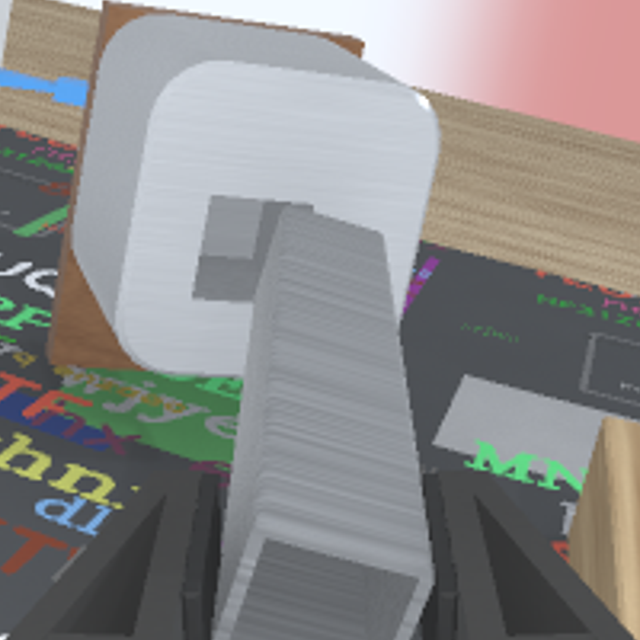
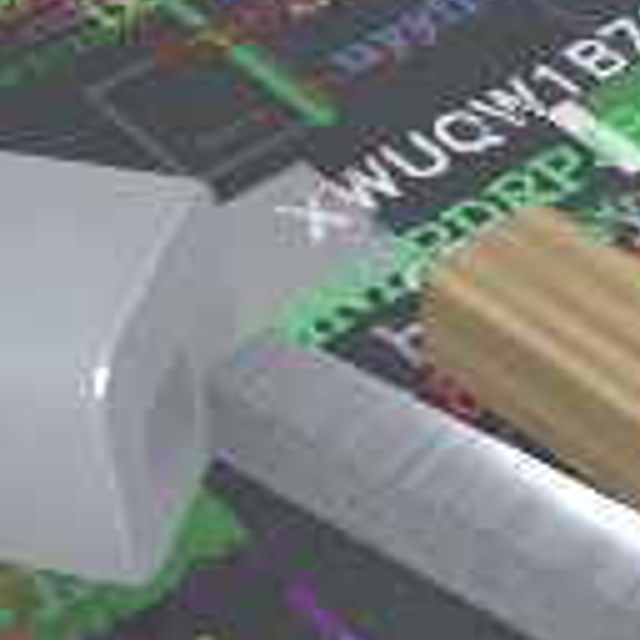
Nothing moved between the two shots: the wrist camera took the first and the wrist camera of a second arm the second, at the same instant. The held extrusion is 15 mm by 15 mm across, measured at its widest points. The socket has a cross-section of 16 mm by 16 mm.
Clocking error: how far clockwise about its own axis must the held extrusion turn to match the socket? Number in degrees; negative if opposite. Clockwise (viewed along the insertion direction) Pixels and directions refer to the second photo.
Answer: -6

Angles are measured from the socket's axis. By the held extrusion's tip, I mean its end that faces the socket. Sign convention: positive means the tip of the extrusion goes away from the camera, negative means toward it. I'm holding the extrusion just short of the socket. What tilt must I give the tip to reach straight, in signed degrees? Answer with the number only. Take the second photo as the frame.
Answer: -13

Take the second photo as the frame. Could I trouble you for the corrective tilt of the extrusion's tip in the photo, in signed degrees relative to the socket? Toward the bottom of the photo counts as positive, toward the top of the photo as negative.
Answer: +16°

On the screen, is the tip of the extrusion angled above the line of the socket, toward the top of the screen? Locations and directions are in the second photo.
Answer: Yes

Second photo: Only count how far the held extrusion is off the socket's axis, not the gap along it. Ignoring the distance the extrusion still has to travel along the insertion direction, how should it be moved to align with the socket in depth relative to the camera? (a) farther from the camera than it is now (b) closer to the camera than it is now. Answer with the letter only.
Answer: b

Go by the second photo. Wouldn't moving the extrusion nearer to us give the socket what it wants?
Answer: Yes

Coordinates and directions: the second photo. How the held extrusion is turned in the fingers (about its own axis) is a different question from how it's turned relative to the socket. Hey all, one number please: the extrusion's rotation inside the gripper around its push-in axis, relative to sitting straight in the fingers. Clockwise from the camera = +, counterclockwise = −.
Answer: 17°

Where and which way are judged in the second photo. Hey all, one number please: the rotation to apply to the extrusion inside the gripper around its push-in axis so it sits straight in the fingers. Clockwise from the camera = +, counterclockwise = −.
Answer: -17°
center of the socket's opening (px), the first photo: (253, 251)
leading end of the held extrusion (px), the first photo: (319, 267)
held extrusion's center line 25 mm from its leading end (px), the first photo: (319, 331)
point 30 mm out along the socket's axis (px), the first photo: (325, 334)
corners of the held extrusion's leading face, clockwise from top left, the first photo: (284, 203), (386, 233), (353, 329), (253, 299)
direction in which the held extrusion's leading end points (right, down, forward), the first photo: [0.00, -0.20, 0.98]
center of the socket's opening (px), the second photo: (170, 421)
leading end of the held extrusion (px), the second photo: (241, 388)
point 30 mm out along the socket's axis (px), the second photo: (374, 458)
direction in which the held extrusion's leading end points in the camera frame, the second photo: [-0.81, -0.37, 0.46]
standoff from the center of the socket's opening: 8.2 mm
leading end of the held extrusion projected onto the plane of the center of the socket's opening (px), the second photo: (187, 379)
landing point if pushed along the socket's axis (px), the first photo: (299, 247)
